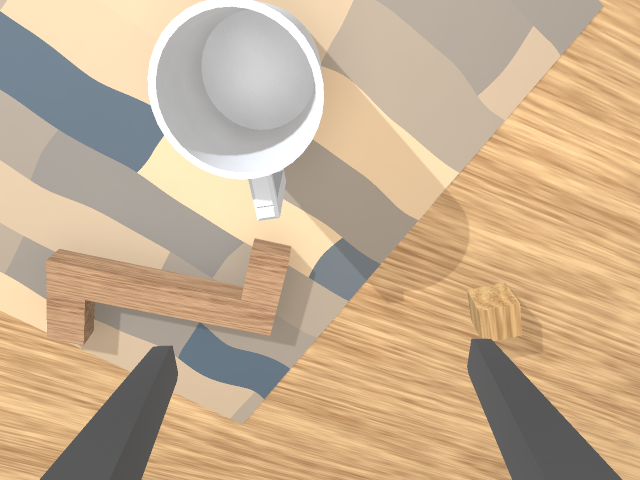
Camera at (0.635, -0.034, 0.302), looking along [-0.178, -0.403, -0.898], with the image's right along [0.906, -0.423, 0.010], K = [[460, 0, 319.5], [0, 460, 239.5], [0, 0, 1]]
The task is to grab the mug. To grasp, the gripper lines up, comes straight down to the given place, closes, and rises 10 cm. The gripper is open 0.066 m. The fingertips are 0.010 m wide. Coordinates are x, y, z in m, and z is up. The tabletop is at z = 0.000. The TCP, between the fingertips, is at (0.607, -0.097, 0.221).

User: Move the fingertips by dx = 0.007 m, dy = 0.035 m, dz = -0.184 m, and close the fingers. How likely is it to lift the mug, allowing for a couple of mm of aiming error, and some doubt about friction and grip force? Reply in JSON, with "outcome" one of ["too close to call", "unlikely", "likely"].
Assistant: {"outcome": "likely"}

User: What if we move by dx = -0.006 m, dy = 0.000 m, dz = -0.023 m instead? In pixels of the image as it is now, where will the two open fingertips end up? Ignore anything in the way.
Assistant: (180, 309) and (422, 303)

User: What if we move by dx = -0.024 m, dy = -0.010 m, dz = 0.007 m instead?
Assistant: (100, 448) and (389, 442)
